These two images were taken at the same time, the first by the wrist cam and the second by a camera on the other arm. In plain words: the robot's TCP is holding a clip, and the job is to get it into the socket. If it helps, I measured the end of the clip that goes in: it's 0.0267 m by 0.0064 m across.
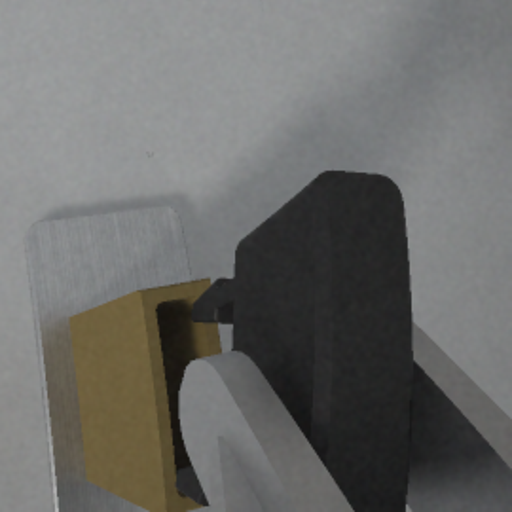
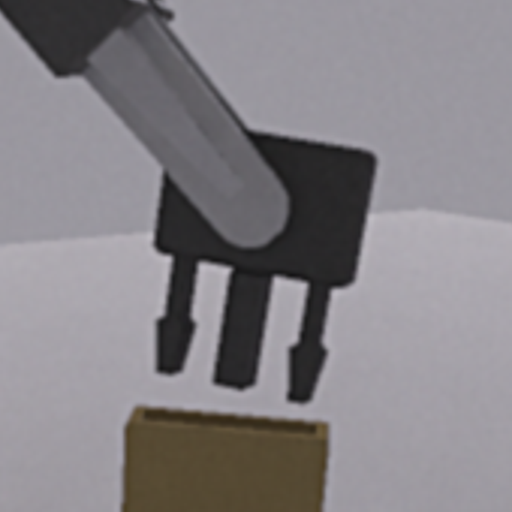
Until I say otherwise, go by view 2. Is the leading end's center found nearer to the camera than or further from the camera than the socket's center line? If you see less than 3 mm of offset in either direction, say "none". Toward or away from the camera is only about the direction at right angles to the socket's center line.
none
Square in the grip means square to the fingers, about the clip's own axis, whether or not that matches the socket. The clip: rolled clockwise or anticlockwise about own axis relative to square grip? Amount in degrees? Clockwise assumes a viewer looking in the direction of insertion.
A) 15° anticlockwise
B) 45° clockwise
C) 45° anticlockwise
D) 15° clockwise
D
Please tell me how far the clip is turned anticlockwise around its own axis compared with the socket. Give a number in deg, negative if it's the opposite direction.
-15
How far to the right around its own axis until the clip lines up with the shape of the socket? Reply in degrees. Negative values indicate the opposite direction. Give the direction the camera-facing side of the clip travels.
15
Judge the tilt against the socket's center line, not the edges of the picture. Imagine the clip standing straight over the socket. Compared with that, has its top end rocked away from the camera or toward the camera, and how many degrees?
Away from the camera, 5 degrees.
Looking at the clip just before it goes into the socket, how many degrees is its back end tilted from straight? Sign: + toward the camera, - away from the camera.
-5°
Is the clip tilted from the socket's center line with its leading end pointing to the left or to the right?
left
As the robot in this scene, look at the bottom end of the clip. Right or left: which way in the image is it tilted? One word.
left
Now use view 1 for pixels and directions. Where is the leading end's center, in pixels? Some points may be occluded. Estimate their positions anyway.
(209, 395)
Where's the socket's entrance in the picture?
(191, 397)
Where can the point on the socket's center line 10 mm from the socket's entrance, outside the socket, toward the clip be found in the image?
(225, 397)
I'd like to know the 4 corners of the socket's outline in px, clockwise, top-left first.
(154, 303), (200, 294), (224, 486), (178, 499)
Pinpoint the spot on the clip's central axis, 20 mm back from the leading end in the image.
(277, 381)
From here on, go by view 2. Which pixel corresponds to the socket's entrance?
(229, 421)
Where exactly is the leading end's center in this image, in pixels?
(233, 386)
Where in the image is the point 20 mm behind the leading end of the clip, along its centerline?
(255, 255)
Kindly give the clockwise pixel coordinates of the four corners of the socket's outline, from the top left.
(146, 408), (316, 423), (316, 435), (140, 420)
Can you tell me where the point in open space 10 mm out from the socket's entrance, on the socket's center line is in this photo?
(234, 358)
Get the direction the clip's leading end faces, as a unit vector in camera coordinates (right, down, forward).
[-0.17, 0.94, 0.29]
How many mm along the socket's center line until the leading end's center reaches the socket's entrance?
5.6 mm
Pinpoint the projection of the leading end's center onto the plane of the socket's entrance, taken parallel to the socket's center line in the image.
(231, 421)
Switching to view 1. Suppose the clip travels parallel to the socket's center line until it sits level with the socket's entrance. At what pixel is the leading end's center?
(191, 395)
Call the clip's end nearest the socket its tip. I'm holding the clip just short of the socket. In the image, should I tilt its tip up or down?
Up
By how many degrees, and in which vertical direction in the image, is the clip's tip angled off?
4° down
